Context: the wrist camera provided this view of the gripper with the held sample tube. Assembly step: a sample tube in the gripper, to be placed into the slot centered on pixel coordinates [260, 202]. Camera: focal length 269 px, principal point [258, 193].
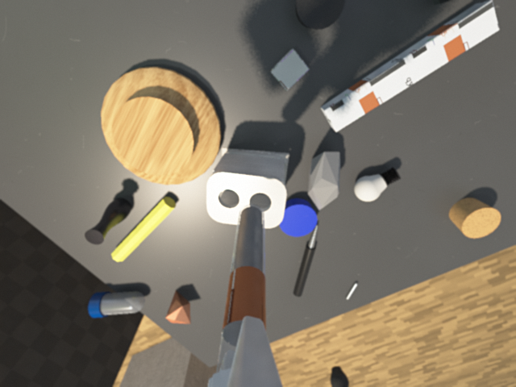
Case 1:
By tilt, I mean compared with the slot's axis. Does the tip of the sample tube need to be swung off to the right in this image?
Yes.

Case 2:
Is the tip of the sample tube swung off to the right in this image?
No.

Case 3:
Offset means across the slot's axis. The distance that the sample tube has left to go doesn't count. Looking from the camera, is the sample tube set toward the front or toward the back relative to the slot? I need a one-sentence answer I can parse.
It is set toward the front.

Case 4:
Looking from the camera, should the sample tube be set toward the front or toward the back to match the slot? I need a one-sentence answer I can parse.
It should be set toward the back.

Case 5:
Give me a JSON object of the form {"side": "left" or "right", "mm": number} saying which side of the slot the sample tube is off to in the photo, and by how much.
{"side": "left", "mm": 4}

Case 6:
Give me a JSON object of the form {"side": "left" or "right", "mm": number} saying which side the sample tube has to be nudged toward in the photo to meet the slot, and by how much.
{"side": "right", "mm": 4}

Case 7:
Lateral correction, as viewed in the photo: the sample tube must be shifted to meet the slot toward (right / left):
Right
